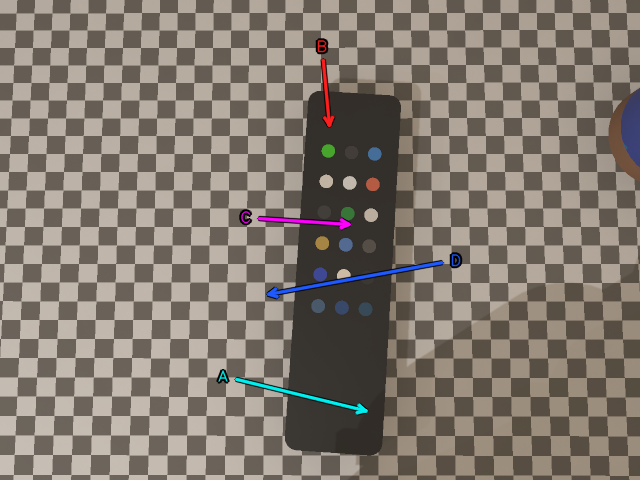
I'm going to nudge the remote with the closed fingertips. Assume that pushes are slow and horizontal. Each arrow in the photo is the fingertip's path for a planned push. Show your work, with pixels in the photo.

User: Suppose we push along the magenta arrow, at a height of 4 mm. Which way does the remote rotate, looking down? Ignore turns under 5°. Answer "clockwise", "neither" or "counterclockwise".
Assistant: Center of mass: (343, 269)
Path: (259, 218) to (349, 224)
Looking along the push, its line passes 24 mm left of the center of mass.
Pushing on the left turns it clockwise.
Answer: clockwise
